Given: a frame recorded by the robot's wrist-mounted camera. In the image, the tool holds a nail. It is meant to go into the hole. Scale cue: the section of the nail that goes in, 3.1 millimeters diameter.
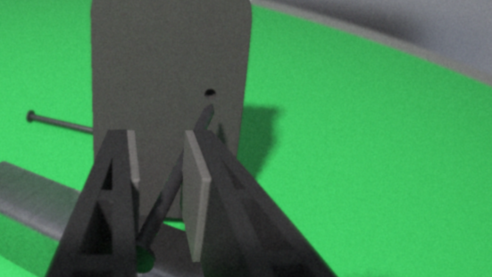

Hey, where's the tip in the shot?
(212, 104)
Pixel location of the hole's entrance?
(210, 94)
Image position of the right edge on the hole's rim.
(216, 93)
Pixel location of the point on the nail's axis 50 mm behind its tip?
(158, 212)
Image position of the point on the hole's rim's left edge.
(204, 95)
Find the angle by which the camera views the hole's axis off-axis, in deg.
21°
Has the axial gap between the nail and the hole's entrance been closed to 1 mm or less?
no
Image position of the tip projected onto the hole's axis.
(212, 106)
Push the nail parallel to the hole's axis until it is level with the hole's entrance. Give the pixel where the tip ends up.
(210, 92)
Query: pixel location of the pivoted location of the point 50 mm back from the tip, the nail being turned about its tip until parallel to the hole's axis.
(226, 207)
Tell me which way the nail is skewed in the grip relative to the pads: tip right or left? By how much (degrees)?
right, 22°
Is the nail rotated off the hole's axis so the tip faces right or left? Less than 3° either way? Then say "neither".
right
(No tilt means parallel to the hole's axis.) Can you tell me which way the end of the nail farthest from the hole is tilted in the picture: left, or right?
Left
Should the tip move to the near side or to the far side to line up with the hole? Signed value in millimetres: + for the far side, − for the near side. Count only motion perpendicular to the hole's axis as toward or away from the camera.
0.6
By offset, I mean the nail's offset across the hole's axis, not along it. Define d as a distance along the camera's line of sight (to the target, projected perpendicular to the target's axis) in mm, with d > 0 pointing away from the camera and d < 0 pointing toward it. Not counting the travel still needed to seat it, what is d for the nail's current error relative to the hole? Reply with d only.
-0.6
